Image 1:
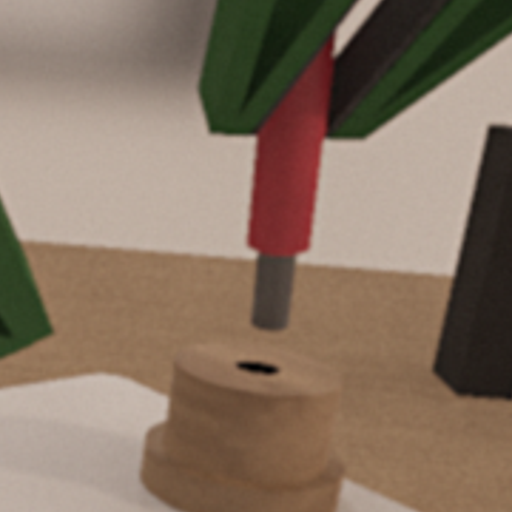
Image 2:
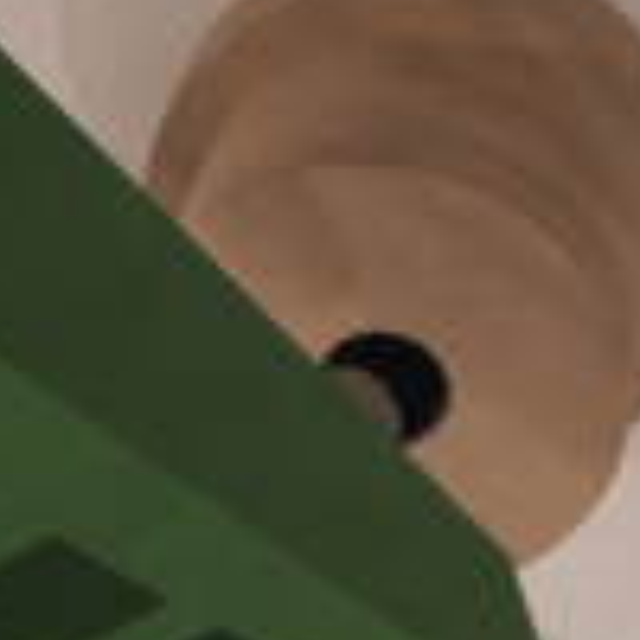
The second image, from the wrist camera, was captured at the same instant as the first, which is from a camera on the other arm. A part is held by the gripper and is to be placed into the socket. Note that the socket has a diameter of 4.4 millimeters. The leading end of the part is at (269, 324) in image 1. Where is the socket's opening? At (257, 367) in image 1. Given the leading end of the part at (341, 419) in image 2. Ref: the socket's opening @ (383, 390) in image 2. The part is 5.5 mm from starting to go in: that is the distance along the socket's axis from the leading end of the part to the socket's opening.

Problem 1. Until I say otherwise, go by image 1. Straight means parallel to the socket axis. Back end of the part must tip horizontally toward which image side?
Right
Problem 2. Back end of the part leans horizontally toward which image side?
Left
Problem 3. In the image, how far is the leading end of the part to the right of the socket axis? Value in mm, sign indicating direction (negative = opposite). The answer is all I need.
0.4
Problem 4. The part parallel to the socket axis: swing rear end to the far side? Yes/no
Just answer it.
yes
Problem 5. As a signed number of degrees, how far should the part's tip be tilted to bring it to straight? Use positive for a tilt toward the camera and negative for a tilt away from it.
+9°
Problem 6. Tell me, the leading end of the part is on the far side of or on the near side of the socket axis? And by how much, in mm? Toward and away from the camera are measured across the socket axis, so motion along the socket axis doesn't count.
near side, 2.3 mm
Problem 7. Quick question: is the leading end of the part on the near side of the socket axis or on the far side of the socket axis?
near side
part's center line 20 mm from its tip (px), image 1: (290, 132)
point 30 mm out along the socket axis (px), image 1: (308, 78)
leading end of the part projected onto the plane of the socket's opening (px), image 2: (367, 334)
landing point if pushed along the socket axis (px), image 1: (260, 374)
